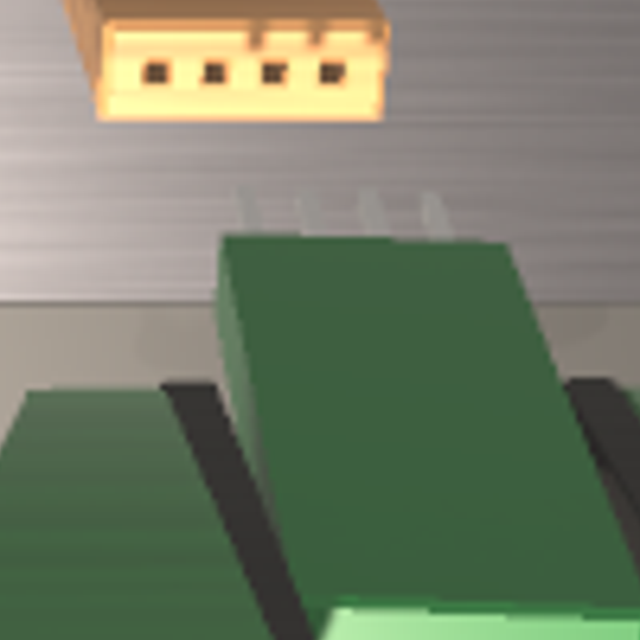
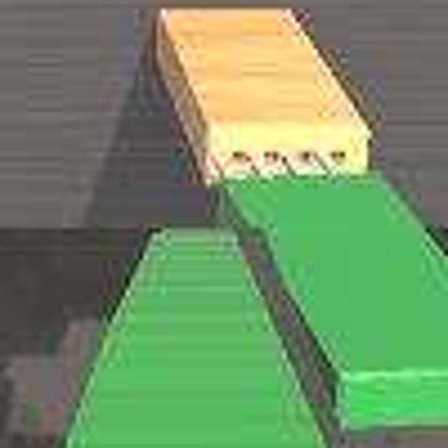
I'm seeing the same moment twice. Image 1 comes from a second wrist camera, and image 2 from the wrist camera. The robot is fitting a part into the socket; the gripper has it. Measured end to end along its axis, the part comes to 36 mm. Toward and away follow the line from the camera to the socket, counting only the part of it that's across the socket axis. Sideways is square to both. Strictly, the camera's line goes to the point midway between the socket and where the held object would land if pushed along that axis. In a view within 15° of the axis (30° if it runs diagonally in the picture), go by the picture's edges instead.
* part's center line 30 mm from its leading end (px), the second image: [402, 352]
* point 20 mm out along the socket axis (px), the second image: [344, 267]
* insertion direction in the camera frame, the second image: [-0.02, -0.30, 0.95]
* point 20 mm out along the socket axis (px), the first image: [339, 285]

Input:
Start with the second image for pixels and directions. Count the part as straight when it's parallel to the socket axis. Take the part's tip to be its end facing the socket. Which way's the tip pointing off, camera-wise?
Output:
Toward the camera.

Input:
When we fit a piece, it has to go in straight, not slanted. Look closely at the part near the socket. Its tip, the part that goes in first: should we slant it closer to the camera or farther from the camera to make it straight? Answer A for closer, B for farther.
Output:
B
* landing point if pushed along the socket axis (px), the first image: [305, 132]
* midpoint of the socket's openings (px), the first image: [245, 73]
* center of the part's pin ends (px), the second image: [268, 155]
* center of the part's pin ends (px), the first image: [335, 197]
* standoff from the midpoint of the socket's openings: 0.65 cm
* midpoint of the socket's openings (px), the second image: [288, 159]
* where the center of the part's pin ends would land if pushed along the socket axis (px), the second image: [252, 124]

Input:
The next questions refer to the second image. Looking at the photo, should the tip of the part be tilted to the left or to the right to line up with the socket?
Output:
To the right.

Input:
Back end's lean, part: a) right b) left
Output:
a

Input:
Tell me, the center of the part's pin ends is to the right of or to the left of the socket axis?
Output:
left
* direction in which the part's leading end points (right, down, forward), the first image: [0.07, -0.37, 0.93]

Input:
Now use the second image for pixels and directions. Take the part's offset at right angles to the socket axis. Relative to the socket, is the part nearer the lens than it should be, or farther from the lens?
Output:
Nearer

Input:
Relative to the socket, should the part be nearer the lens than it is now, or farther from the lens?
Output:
Farther
